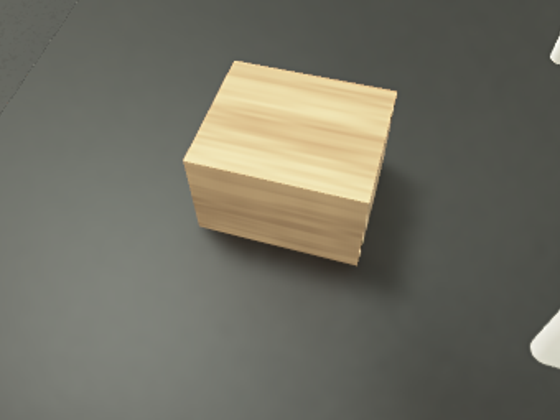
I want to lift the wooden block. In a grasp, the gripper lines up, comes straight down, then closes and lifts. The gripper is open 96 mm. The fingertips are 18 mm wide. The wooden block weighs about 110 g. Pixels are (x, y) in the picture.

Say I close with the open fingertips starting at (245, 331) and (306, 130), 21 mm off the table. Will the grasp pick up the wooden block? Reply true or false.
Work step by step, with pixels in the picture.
Way in: a finger hits the wooden block at (328, 91).
Answer: false
